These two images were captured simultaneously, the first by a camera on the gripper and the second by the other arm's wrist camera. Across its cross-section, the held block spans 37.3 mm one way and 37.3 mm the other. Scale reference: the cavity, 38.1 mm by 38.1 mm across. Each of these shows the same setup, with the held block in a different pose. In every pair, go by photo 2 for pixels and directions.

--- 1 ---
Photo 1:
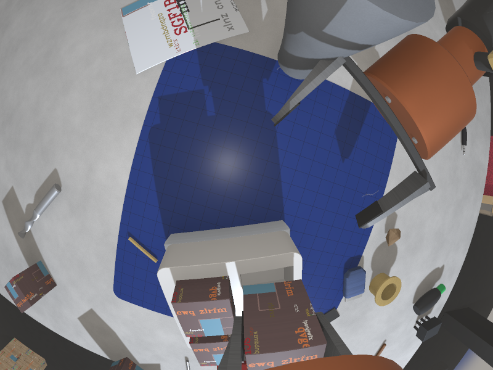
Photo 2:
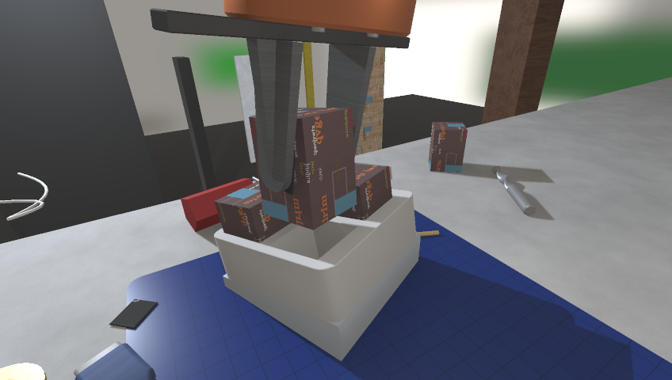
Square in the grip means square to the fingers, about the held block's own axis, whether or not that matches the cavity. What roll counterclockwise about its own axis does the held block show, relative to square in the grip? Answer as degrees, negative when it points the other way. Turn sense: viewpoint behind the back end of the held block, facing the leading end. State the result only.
4.5

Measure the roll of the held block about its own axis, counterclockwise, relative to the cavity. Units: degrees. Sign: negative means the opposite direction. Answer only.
-1.5

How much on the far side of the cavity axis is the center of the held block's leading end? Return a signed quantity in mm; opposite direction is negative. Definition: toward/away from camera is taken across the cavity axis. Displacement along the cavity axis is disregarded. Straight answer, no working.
-1.7

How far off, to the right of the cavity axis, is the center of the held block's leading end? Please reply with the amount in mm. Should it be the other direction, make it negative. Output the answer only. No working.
1.8

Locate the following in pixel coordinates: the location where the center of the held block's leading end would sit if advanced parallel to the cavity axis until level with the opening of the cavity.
(316, 236)

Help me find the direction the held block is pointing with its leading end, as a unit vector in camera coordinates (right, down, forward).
[0.07, 0.94, 0.34]

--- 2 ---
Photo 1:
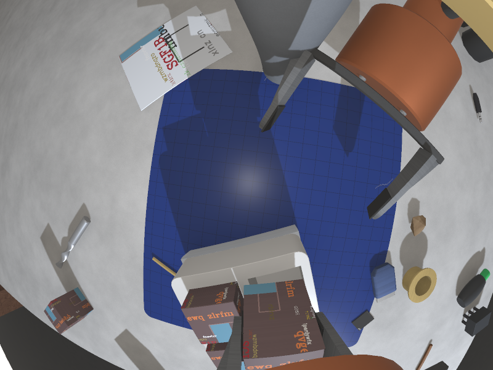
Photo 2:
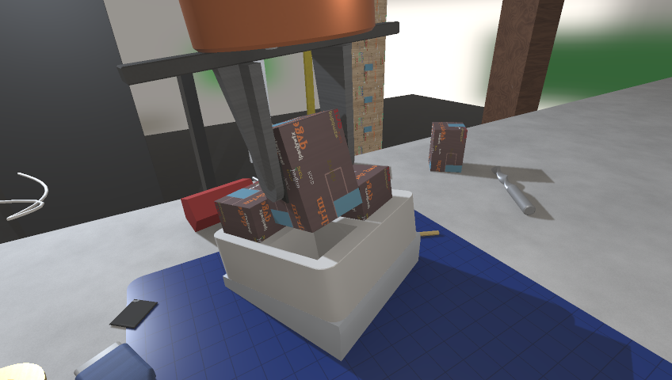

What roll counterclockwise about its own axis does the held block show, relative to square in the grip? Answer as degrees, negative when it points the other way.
5.6

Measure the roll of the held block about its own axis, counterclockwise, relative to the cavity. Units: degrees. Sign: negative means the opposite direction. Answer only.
-11.0

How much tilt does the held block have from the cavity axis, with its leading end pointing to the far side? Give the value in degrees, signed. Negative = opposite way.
-4.2

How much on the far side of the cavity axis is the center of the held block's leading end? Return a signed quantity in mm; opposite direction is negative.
0.4

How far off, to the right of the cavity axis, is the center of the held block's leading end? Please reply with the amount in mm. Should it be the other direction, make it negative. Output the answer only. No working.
5.4

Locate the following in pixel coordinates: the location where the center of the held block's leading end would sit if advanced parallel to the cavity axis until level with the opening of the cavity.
(322, 233)

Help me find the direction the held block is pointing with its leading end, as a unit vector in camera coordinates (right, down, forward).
[0.26, 0.92, 0.28]

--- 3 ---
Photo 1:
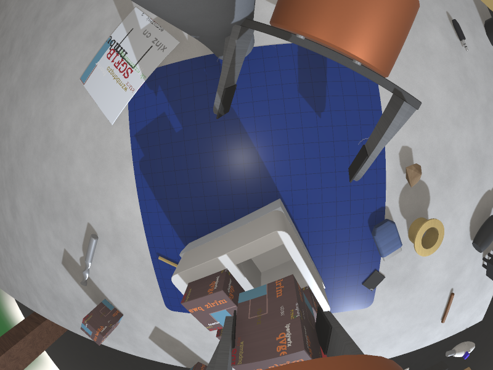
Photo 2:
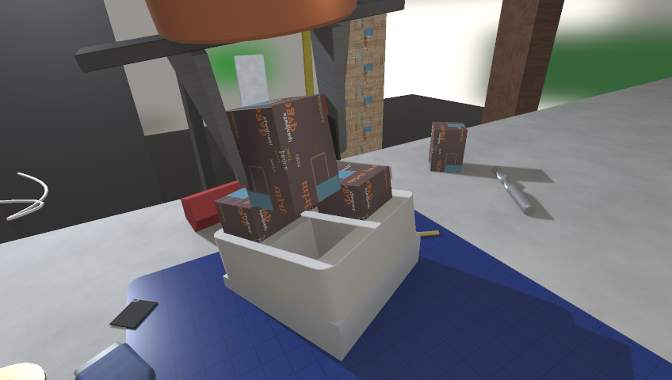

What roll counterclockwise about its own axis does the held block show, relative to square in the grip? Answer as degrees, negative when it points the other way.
28.3

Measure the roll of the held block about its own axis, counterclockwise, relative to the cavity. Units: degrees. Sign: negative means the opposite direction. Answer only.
-1.9

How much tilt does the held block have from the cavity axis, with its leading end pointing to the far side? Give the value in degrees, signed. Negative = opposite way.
0.2

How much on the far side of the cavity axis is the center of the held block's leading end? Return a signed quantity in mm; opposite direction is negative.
5.0

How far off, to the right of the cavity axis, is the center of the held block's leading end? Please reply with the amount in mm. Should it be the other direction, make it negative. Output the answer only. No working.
-4.9

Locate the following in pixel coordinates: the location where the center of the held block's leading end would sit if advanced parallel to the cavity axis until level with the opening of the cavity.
(304, 234)

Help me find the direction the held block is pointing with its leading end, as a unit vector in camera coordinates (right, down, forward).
[0.16, 0.92, 0.35]
